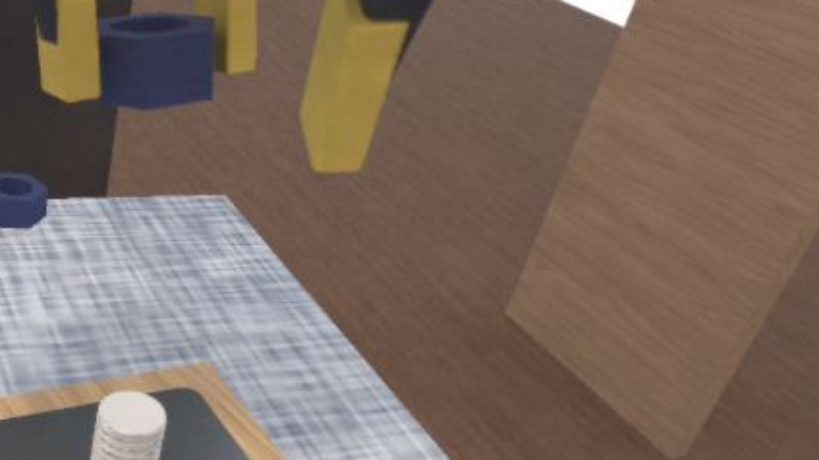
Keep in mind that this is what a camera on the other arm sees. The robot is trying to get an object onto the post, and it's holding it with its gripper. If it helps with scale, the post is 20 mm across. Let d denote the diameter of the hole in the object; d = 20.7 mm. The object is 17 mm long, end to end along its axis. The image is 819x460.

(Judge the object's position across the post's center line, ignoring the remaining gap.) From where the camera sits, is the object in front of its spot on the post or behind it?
behind
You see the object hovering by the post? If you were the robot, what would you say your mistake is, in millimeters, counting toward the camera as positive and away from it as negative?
-27 mm
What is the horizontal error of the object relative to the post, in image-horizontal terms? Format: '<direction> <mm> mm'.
left 9 mm
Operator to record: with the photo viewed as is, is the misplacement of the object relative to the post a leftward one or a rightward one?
Leftward
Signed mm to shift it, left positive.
-9 mm
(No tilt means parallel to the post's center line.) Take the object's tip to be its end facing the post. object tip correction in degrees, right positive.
-11
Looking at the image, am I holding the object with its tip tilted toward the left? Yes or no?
No
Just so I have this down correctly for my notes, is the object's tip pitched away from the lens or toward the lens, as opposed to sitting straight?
Toward
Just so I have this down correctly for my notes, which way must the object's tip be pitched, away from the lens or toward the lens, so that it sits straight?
Away
